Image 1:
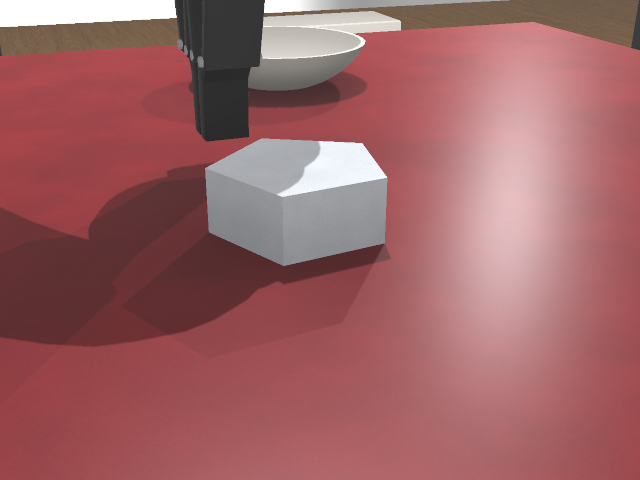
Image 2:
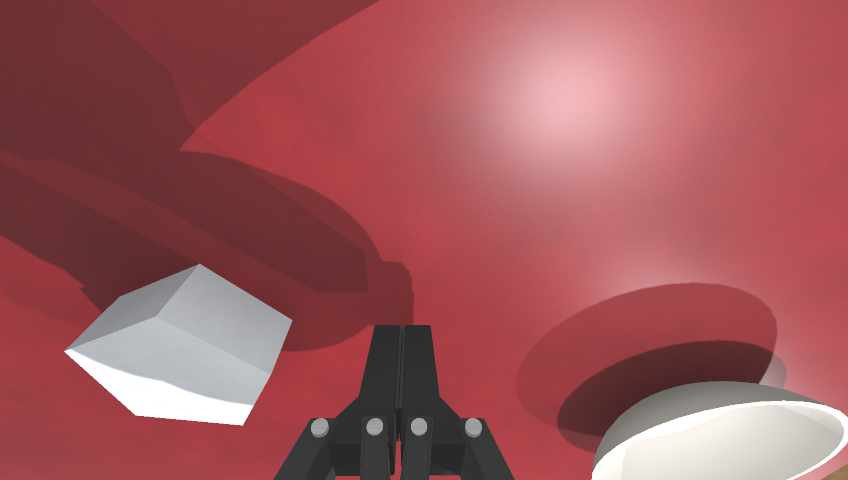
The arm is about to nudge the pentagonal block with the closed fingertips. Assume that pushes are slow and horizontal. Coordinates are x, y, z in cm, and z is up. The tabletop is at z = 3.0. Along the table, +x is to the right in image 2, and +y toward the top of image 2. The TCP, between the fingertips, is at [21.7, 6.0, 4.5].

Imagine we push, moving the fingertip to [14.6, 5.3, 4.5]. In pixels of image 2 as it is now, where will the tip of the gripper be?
[226, 355]

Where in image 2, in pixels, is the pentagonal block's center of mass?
[196, 351]

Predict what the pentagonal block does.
It slides along with almost no turn.
